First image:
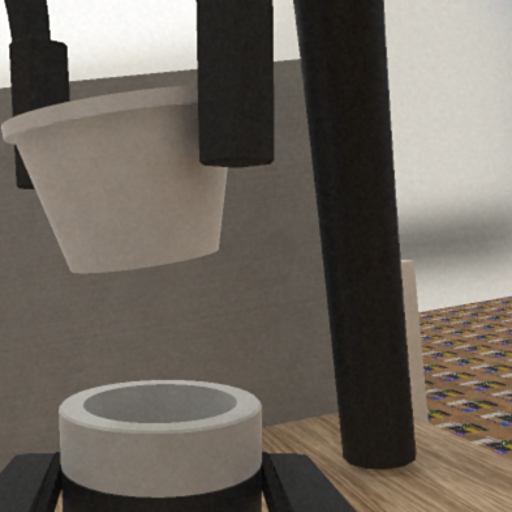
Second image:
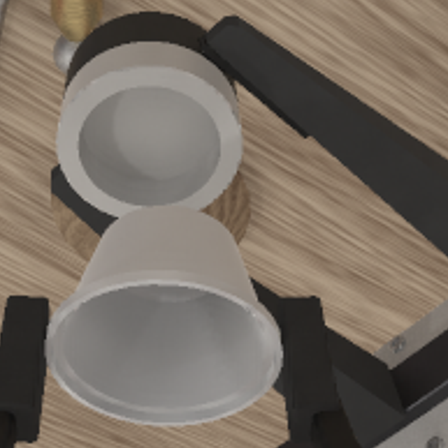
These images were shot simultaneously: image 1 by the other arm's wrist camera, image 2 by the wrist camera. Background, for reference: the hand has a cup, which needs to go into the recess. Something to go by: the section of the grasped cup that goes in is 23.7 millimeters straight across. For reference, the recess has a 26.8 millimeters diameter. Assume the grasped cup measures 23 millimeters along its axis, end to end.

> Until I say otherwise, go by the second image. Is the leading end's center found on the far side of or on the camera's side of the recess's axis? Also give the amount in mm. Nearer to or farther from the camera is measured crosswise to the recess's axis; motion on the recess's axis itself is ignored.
Far side, 6.1 mm

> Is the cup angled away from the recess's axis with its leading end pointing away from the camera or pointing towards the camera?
Towards

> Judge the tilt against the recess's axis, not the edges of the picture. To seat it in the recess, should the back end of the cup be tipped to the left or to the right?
right

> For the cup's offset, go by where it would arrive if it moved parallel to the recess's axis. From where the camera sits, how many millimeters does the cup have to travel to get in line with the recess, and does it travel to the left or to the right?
3.4 mm, to the left

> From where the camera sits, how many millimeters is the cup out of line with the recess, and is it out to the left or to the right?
3.4 mm, to the right
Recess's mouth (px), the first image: (160, 401)
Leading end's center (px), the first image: (144, 259)
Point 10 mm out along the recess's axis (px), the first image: (159, 344)
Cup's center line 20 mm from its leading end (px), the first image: (125, 130)
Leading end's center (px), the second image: (168, 255)
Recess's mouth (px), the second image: (149, 148)
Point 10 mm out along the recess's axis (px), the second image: (148, 177)
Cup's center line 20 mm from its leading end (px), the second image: (164, 345)
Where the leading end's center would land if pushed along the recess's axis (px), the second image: (167, 175)
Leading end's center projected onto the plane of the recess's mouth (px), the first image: (148, 411)
